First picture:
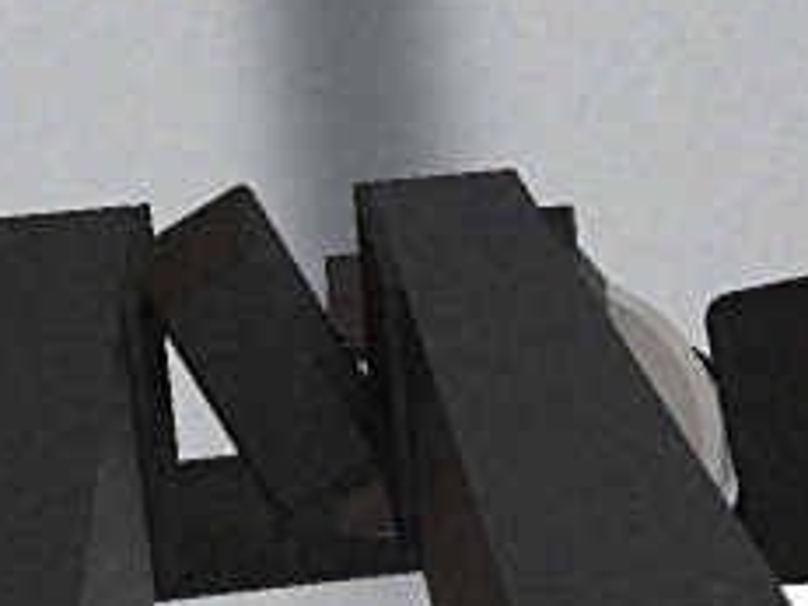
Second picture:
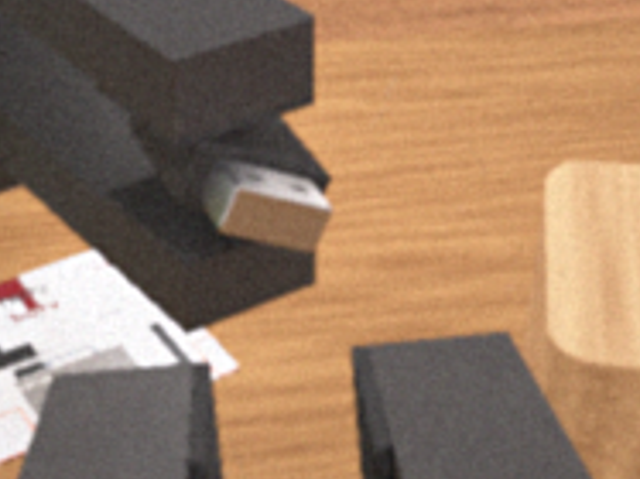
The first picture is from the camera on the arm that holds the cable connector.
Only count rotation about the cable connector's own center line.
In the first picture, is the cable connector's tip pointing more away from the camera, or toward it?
Away
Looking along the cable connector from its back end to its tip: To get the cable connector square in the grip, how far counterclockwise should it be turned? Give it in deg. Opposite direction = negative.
-26
